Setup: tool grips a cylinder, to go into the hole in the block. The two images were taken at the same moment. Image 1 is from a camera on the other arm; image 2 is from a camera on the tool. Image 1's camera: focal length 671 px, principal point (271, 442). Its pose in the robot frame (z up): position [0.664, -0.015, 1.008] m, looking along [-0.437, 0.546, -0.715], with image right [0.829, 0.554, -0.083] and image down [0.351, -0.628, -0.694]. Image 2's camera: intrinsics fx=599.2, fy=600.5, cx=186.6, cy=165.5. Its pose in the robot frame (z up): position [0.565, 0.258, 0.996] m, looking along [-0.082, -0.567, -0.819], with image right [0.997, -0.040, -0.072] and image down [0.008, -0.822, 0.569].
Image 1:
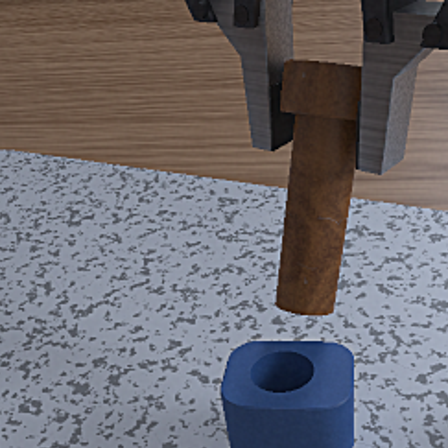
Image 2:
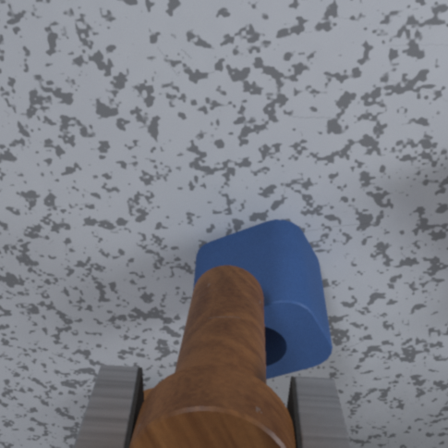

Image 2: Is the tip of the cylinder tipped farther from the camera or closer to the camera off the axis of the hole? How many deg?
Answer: farther, 21.5 degrees
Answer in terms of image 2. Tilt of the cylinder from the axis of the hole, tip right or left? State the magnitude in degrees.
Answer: right, 1.2 degrees
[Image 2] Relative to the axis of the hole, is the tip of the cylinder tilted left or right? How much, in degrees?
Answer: right, 1.2 degrees
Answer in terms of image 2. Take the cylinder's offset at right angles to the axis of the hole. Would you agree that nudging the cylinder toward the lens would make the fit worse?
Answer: Yes
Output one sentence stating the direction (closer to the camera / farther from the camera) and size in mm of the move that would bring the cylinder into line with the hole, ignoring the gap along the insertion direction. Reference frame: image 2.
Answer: Move it 25.8 mm farther from the camera.
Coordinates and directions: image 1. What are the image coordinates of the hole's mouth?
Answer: (282, 371)
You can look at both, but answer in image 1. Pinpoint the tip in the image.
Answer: (304, 307)
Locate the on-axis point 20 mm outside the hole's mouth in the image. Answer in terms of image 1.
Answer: (277, 316)
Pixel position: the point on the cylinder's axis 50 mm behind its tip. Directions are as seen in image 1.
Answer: (326, 137)
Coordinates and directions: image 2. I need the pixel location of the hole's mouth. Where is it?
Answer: (254, 347)
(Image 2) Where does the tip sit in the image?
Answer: (227, 298)
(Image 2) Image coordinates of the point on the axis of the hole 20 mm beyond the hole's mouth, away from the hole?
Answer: (255, 406)
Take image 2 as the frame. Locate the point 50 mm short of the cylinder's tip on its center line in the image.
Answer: (216, 414)
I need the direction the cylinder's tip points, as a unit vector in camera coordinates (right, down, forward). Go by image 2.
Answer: [0.11, -0.23, 0.97]
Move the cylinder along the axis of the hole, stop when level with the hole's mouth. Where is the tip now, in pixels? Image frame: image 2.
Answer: (228, 285)
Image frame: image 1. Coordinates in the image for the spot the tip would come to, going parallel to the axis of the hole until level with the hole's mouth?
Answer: (305, 319)
